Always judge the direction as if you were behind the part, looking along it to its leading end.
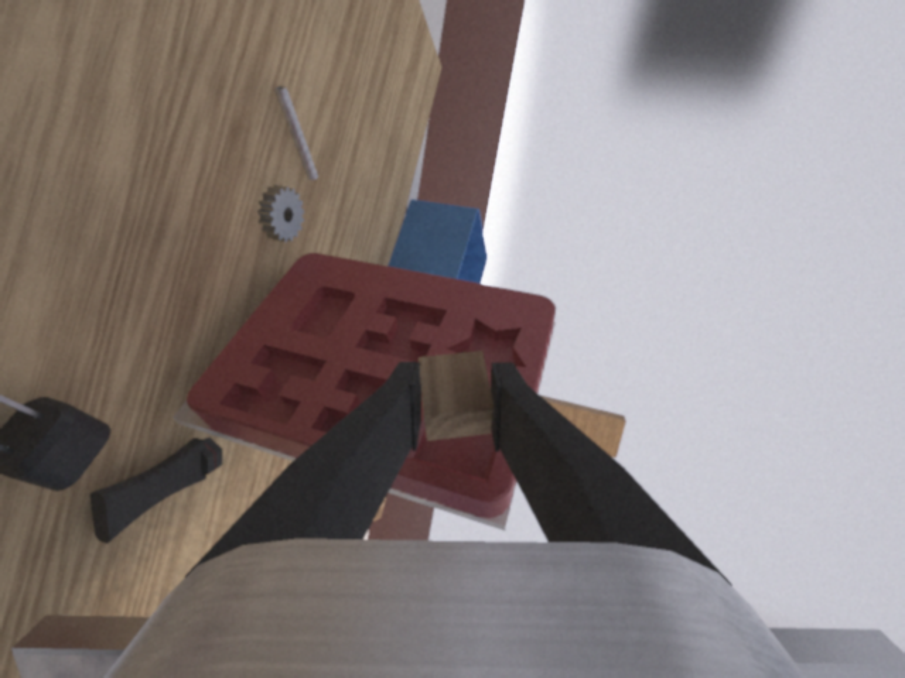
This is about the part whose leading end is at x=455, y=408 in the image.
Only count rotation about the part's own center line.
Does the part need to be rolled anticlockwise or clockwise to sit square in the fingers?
clockwise
